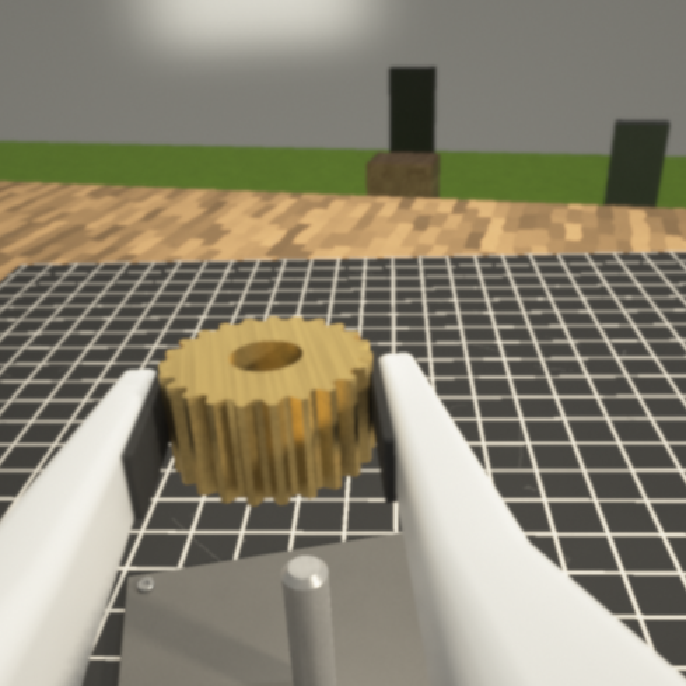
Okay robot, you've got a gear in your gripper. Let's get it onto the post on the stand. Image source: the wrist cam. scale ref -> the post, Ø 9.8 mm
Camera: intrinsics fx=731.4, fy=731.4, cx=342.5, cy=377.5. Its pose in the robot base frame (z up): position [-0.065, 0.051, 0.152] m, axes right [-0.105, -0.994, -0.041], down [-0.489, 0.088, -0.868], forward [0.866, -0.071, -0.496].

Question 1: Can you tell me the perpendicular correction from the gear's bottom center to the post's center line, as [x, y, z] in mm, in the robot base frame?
[7.3, -3.0, 0.0]
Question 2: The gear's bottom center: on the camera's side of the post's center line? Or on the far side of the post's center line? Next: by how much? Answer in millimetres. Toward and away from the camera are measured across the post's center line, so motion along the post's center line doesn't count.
7.2 mm to the camera's side
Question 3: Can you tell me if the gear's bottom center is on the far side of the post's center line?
no
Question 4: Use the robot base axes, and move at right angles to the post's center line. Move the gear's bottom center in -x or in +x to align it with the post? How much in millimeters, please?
7.3 mm +x
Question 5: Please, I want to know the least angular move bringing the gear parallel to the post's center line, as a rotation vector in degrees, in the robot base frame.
[0, -3, 0]
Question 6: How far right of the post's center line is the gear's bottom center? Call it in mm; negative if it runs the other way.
-3.1
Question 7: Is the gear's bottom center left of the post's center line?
yes
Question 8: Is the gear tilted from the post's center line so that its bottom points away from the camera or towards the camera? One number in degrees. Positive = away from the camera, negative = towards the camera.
-3
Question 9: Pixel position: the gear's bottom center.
(275,446)
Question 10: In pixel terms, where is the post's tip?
(304,567)
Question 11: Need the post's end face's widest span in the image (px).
32
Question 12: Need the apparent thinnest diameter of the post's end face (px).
23
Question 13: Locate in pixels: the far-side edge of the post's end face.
(302,555)
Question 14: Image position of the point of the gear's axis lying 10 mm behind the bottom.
(270,395)
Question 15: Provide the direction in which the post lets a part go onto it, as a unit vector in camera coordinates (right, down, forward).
[0.04, 0.87, 0.50]
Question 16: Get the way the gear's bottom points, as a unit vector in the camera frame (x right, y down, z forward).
[0.05, 0.89, 0.44]
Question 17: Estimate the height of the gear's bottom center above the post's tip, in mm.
35.5
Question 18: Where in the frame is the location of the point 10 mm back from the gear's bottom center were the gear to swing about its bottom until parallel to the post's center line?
(270,397)
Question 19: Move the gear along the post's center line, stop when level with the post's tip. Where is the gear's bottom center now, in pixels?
(291,595)
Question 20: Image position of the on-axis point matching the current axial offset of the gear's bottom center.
(290,422)
